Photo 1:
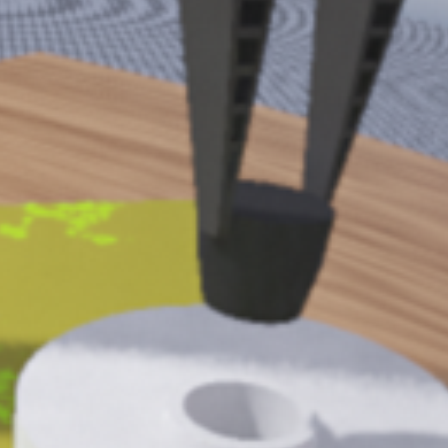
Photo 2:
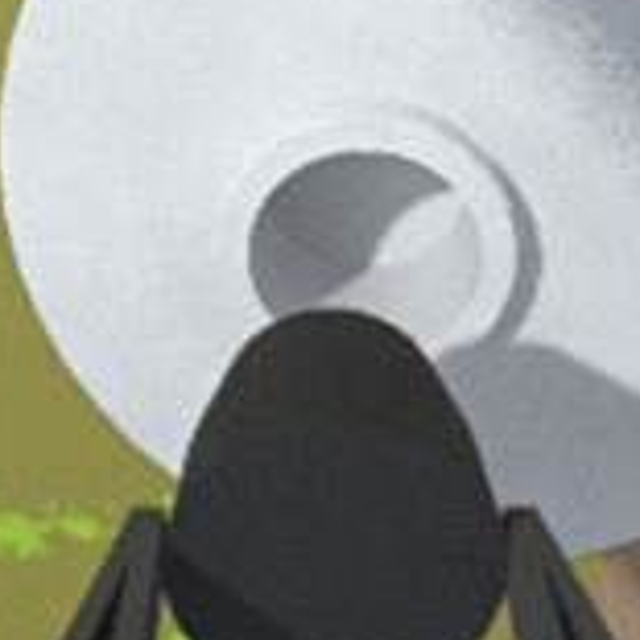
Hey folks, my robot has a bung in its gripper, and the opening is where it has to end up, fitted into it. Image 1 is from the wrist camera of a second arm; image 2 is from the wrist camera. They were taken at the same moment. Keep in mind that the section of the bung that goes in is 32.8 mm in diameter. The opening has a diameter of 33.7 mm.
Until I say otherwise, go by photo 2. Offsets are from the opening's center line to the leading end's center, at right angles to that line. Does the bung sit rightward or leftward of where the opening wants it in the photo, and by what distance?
Leftward, 4 mm
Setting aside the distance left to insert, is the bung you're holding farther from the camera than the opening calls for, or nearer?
Farther
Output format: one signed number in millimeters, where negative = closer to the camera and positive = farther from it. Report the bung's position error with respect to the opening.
2
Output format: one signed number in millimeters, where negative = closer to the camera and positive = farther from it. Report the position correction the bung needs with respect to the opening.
-2
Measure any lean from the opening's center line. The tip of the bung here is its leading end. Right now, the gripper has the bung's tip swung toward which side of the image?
Left
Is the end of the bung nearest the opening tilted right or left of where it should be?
left
